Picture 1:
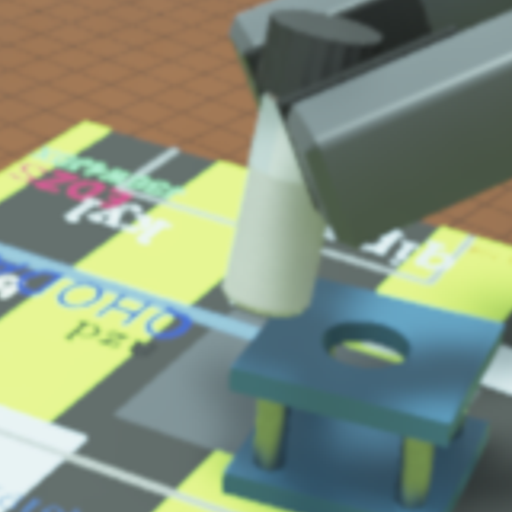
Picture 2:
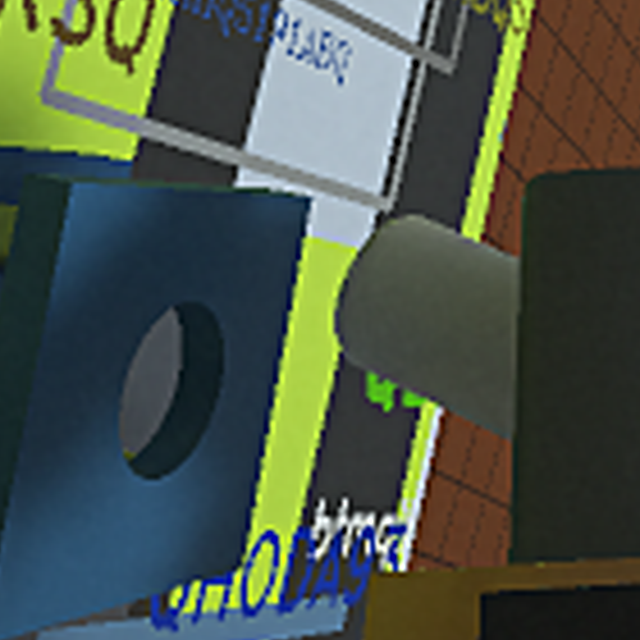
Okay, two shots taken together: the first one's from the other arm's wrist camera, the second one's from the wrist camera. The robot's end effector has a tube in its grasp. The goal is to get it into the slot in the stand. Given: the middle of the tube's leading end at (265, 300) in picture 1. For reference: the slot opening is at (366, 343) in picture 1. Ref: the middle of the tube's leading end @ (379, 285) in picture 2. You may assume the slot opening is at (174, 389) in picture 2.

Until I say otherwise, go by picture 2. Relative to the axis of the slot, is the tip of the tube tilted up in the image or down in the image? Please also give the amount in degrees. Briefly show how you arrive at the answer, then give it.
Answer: Tip at (379, 285)
10 mm back along its center line: (479, 332)
If it were straight, that would be at (489, 309)
The difference has a component of 24.6 px down in the image
At about 12.82 px/mm, that's 24.6 / 12.82 = 1.9 mm
Its tail end leans asin(1.9 / 10) = 11° that way, so its tip points up in the image
Final answer: 11° up

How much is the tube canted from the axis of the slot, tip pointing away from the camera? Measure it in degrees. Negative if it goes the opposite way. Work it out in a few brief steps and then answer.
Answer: If it were straight, the tube would be seen about 64° from end-on
It's seen about 61° from end-on
Its tail end leans 64 - 61 = 3° toward the camera, so its tip points away from the camera
Final answer: 3

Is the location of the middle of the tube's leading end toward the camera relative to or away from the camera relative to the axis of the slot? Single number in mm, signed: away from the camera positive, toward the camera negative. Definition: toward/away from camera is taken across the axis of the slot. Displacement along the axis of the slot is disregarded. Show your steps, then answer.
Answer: Picture 2: tip at (379, 285), slot at (174, 389)
Picture 1: tip at (265, 300), slot at (366, 343)
Let g be the gap along the axis, d the offset away from picture 2's camera, and s the offset downward in picture 2
s ≈ -11.4 mm
In picture 2 it looks 13.5 mm out along the axis: 0.85 g + 0.52 d + 0.02 s = 13.5
In picture 1 it looks -15.4 mm across the axis (right is positive): -0.92 d + 0.4 s = -15.4
Solving: g = 8.9 mm, d = 11.8 mm
Final answer: 11.8

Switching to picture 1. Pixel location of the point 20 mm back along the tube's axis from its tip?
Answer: (293, 172)

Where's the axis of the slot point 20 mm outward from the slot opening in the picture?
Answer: (379, 227)

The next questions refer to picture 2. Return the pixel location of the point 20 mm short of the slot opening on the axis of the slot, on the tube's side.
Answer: (405, 448)

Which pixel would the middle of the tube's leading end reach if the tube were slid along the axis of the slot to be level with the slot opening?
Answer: (285, 265)

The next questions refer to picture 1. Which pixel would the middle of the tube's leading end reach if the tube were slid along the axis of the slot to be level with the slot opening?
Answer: (260, 352)
